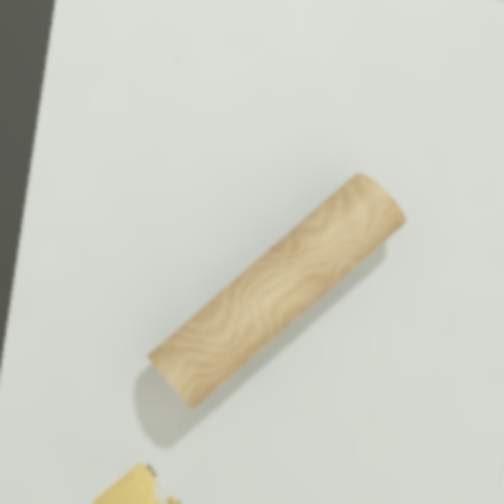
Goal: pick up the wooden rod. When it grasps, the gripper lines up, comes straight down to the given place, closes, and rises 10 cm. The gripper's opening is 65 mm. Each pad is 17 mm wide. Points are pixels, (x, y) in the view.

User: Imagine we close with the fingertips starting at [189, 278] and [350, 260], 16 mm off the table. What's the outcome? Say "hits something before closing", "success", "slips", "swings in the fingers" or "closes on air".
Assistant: hits something before closing
